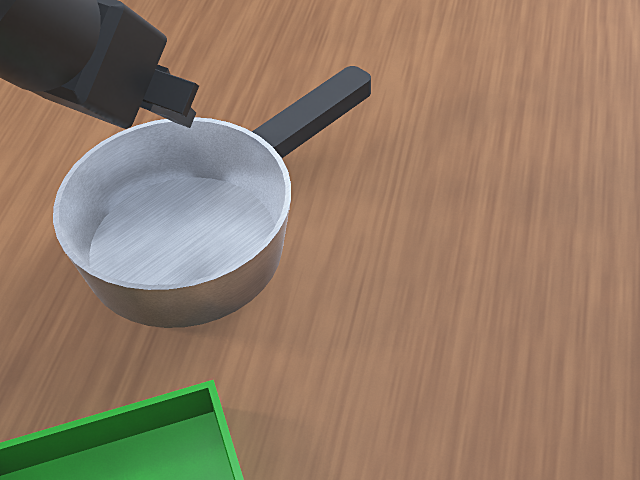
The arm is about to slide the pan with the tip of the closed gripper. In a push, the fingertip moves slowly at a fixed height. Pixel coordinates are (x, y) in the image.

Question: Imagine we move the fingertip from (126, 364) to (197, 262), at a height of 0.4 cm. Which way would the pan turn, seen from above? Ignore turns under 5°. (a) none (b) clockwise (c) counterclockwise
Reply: c
